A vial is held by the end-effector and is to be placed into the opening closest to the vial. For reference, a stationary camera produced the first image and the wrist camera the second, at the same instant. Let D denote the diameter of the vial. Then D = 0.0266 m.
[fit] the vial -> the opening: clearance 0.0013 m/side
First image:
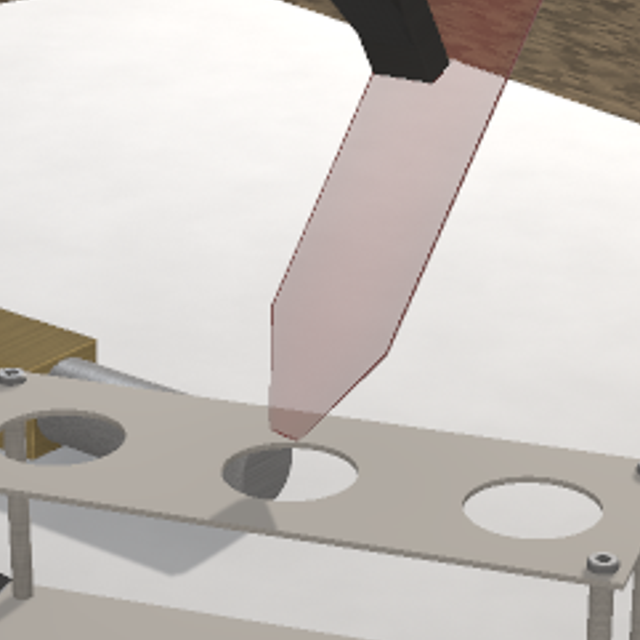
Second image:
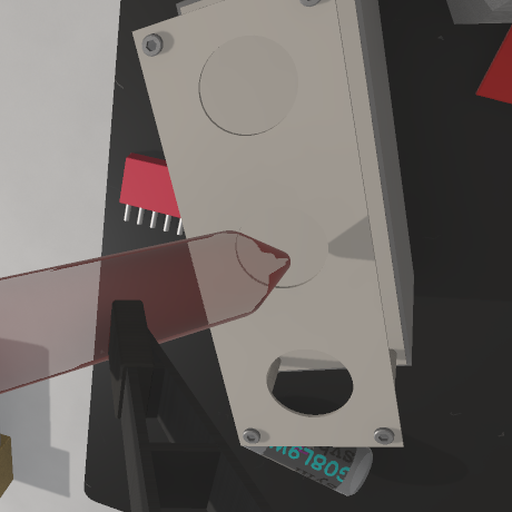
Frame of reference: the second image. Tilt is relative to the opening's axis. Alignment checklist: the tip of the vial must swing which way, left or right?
left
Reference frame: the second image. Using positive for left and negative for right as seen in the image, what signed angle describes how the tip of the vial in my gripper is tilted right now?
-30.5°
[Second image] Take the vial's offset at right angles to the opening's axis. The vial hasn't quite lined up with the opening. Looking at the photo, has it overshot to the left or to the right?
It has overshot to the right.
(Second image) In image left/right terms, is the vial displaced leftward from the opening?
No
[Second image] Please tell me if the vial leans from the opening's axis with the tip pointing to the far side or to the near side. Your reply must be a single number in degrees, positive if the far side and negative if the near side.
2.3
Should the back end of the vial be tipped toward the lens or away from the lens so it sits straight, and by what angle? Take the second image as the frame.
Away from the lens, 2.3°
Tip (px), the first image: (283, 435)
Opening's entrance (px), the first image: (289, 471)
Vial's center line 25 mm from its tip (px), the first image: (331, 325)
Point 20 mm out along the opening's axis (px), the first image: (289, 384)
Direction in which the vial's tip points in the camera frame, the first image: [-0.40, 0.91, 0.08]
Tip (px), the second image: (281, 261)
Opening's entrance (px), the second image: (280, 248)
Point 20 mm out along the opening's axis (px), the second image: (270, 274)
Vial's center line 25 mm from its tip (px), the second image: (229, 275)
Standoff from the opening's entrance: 9.0 mm
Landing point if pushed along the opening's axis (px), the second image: (286, 250)
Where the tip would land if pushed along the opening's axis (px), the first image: (284, 473)
